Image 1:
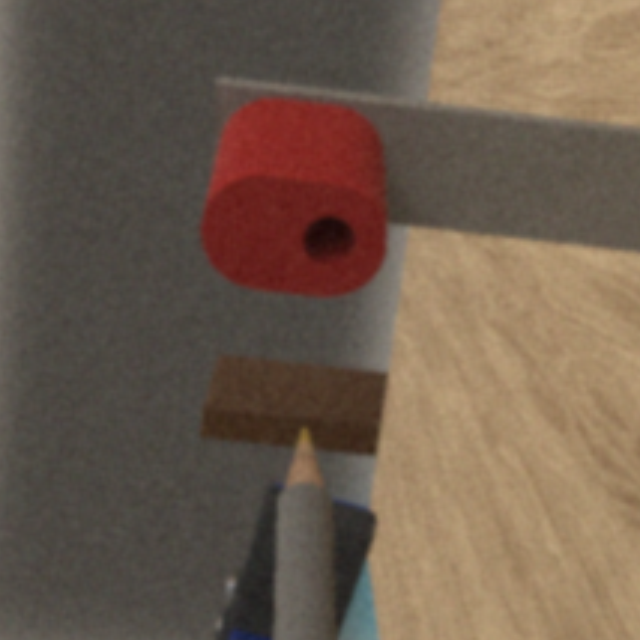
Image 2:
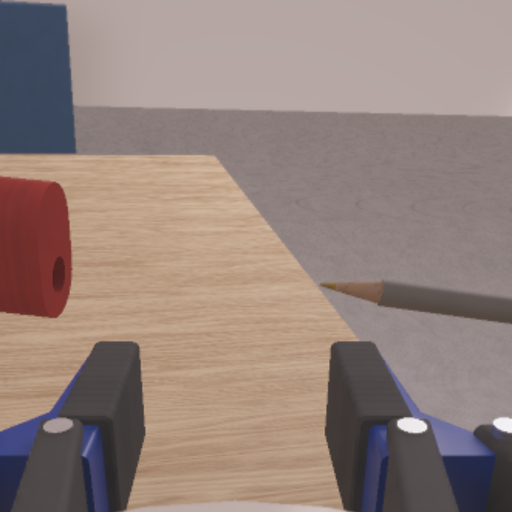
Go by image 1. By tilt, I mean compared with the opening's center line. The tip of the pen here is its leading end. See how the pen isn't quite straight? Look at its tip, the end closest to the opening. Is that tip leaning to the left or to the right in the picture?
Left

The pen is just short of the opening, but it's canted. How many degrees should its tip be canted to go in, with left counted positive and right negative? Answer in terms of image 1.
-2°

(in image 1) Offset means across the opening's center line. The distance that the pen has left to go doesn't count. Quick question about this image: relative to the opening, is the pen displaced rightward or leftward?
It's displaced leftward.

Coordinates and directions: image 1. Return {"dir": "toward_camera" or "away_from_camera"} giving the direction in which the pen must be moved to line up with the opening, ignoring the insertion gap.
{"dir": "away_from_camera"}

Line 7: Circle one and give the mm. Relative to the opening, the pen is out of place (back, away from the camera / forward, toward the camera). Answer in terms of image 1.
Forward, toward the camera, 5.7 mm
